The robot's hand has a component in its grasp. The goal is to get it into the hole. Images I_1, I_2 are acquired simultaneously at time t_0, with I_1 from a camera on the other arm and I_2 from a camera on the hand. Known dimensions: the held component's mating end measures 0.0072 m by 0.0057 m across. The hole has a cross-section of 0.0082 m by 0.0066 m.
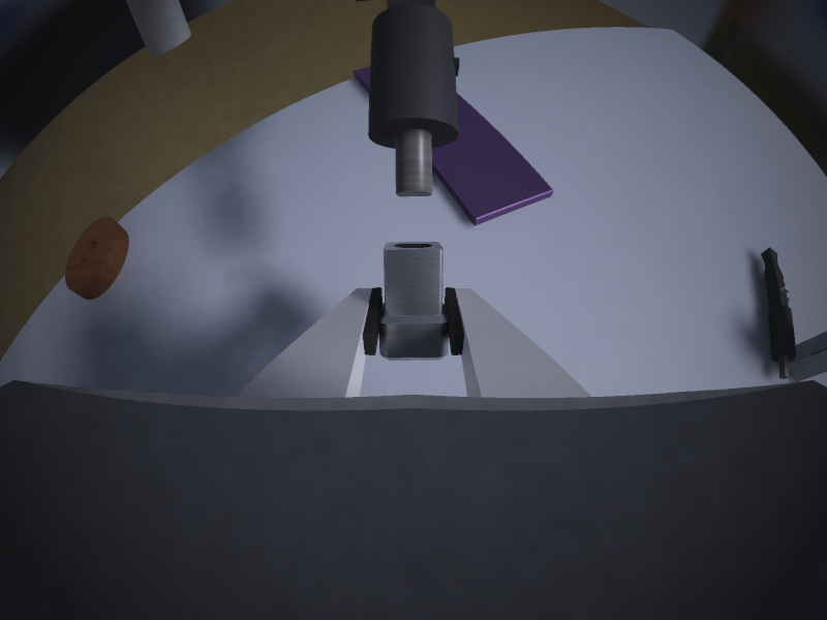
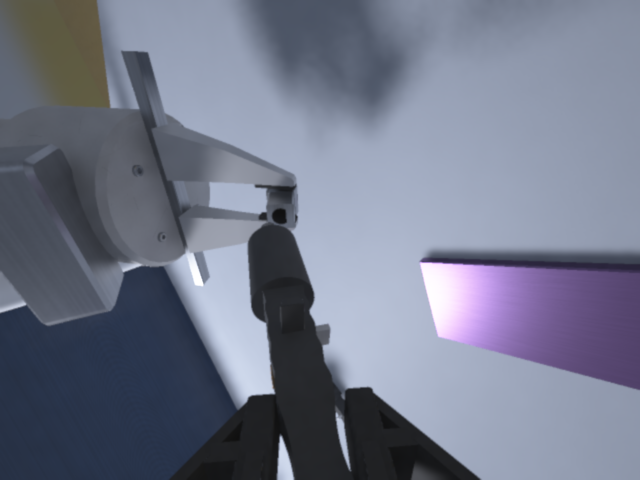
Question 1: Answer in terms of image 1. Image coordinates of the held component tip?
(414, 194)
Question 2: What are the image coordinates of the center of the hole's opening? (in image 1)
(413, 245)
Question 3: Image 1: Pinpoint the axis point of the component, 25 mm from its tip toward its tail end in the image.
(412, 84)
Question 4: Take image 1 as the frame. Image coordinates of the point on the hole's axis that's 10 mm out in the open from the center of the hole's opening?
(412, 198)
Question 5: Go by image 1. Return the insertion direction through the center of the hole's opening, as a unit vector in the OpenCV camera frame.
[0.00, 0.95, 0.32]
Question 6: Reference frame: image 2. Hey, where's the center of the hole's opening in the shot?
(280, 216)
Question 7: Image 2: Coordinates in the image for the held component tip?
(268, 229)
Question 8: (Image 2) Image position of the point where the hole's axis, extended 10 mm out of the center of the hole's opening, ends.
(279, 227)
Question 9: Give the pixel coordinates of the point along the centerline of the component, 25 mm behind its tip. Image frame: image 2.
(276, 266)
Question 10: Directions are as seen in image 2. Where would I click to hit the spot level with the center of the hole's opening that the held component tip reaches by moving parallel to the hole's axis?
(271, 217)
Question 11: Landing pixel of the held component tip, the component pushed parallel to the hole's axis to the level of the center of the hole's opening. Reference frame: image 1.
(414, 248)
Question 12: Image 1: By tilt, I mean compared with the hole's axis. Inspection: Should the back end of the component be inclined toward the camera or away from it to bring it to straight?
The back end should be inclined 11° toward the camera.
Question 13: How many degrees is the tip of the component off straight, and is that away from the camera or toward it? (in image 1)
11°, toward the camera
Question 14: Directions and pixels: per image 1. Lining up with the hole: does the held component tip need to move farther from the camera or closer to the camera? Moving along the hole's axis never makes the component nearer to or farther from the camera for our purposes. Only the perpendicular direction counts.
Farther
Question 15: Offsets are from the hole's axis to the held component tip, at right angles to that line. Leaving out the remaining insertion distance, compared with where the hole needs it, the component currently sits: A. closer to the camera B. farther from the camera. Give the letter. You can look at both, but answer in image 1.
A
